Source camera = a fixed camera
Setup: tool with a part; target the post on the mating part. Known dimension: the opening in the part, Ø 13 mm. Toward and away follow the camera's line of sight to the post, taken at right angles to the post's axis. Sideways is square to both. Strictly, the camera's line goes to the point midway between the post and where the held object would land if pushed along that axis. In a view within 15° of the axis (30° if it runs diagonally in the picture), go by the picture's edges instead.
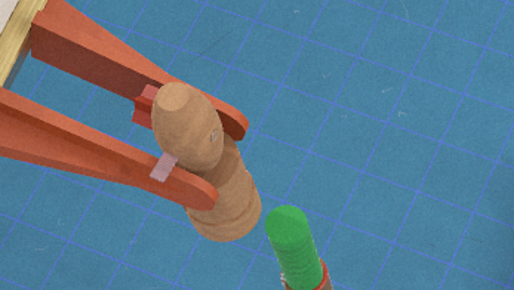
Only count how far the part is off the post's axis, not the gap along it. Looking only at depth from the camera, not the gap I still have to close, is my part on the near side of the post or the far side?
It's on the far side.

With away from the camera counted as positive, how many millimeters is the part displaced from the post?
11 mm

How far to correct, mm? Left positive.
-14 mm

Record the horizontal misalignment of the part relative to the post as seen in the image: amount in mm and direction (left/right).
14 mm left
